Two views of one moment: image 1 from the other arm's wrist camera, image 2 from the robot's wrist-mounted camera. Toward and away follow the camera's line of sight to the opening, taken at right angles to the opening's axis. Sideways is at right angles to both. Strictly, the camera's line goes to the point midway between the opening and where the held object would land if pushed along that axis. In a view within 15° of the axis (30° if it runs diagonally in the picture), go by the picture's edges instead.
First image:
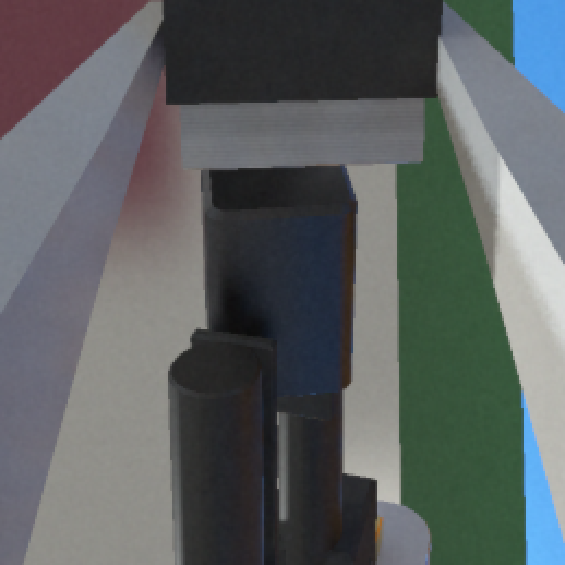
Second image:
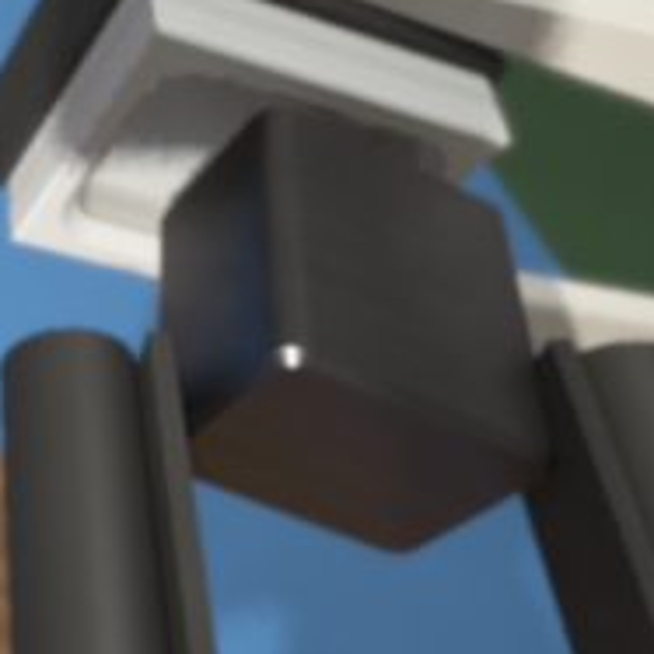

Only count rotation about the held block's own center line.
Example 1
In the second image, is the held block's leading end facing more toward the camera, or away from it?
away
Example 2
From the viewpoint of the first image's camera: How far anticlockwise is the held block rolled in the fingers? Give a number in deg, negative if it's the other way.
22.1
